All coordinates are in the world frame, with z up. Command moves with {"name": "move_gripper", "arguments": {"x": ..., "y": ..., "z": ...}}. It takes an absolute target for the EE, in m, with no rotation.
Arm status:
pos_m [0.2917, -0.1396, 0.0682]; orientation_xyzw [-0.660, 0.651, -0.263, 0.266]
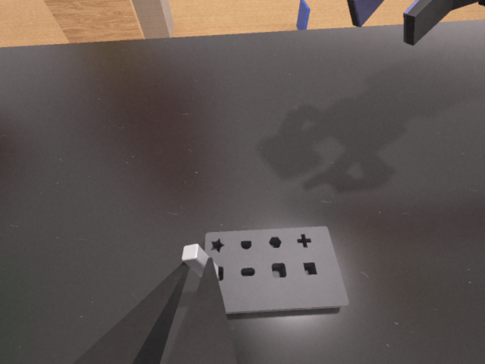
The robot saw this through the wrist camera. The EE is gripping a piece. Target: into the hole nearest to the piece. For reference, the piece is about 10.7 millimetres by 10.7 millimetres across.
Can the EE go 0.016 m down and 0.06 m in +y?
{"name": "move_gripper", "arguments": {"x": 0.2917, "y": -0.0796, "z": 0.0522}}
